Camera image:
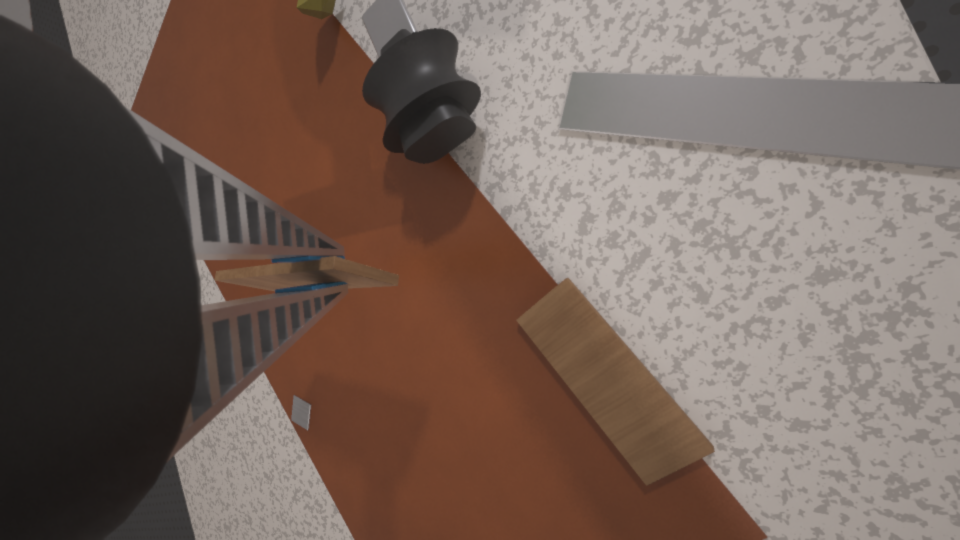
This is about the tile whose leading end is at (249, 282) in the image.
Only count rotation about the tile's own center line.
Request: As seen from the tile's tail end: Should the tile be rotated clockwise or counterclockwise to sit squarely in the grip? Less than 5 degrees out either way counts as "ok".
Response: Counterclockwise
